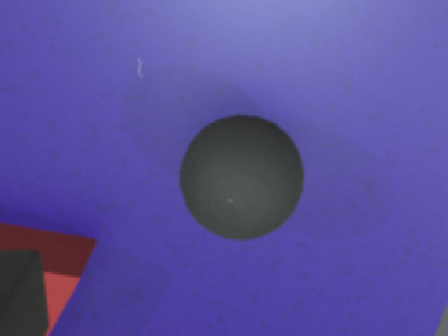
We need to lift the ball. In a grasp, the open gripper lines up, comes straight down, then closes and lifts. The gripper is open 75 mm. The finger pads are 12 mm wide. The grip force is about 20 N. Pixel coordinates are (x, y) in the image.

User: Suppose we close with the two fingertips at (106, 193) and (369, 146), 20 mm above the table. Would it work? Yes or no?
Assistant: Yes
